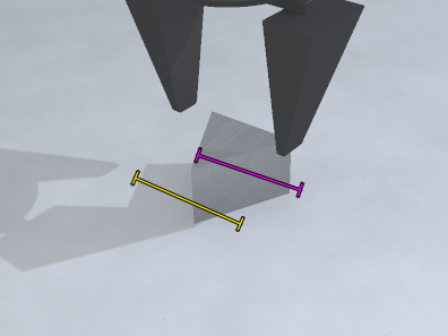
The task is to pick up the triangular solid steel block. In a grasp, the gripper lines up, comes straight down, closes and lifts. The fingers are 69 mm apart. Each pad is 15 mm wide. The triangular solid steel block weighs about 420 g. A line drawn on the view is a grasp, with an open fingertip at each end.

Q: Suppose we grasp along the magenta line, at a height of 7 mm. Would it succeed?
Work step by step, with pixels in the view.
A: Open fingertips: (198, 155) and (300, 189)
Way in: clear.
The fingers overlap it by 29 mm from their tips.
Width at the pads: 53 mm
Once gripped, the pads press on it head-on.
Weight: about 420 g
Center of mass: (232, 166), 15 mm horizontally from the middle of where it's gripped
The pads can hold that.
Answer: Yes.
